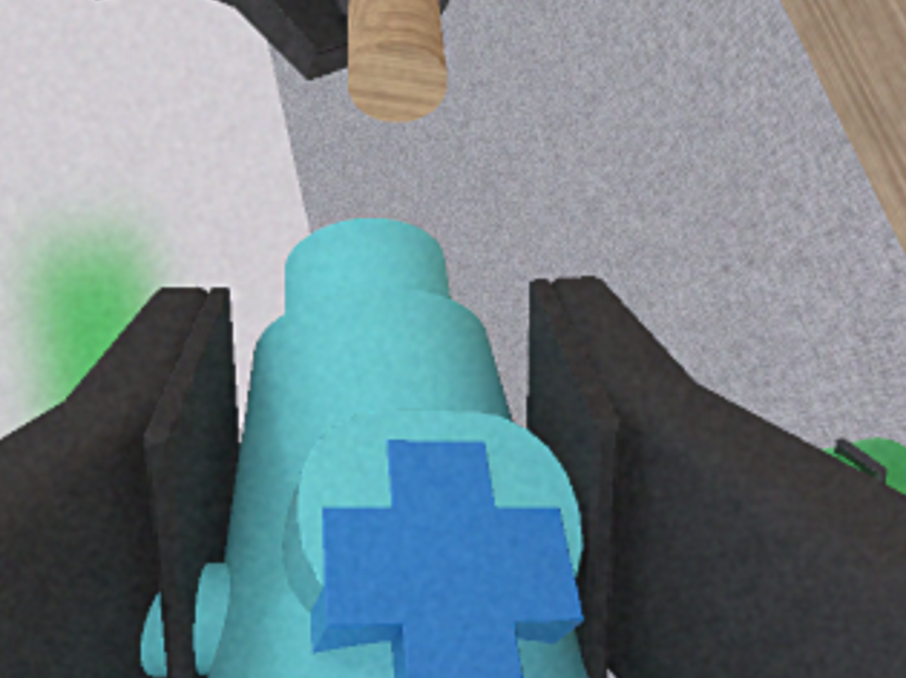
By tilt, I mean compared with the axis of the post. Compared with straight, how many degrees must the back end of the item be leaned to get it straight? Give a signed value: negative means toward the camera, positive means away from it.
-4°
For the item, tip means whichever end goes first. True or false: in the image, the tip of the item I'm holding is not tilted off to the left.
False
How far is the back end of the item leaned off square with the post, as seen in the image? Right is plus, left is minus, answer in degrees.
3°
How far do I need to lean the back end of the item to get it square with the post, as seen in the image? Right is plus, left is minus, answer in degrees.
-3°
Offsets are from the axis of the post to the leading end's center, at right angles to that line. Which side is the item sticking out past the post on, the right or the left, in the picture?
left
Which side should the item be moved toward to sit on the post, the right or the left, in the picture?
right
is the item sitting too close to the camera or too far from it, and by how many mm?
too far from the camera, 2.7 mm
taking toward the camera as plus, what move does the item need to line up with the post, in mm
+2.7 mm
